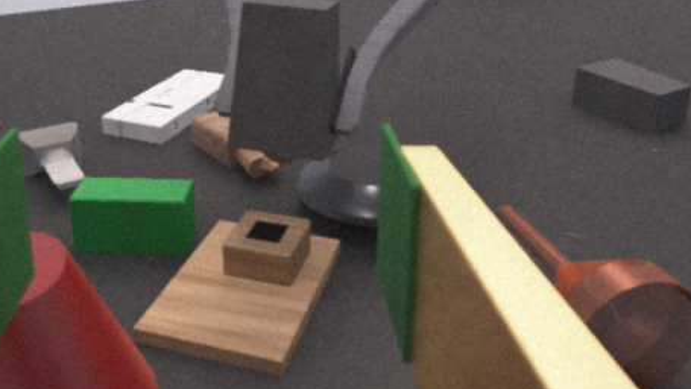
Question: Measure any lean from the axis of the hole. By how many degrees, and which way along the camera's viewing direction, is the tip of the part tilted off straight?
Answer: 3° toward the camera
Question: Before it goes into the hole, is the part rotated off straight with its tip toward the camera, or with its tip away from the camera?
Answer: It's rotated with its tip toward the camera.
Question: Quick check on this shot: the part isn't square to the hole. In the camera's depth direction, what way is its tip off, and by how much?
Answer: Toward the camera, 3°
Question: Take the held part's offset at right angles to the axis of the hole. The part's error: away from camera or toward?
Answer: Toward the camera.
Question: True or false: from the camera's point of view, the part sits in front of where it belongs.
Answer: True
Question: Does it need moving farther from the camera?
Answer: Yes.
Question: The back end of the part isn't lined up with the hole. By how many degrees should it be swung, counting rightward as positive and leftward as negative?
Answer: -4°
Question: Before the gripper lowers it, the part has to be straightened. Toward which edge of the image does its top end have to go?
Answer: Left
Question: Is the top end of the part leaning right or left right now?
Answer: Right
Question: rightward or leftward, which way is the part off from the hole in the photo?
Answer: rightward
